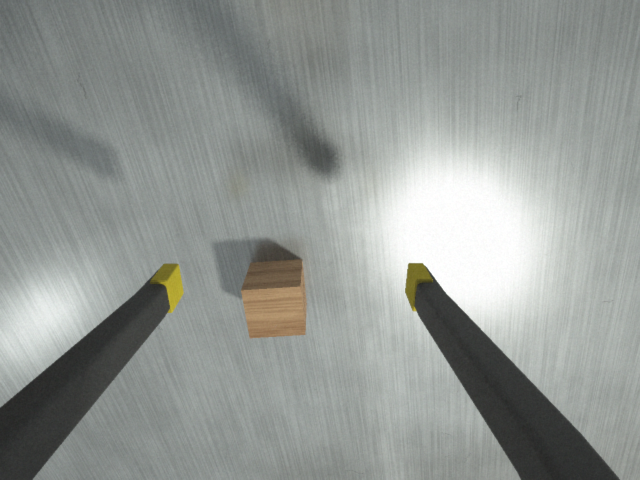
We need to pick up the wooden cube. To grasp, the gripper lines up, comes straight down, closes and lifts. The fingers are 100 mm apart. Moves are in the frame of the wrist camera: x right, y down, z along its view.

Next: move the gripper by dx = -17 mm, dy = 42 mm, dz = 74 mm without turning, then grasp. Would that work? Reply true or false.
false
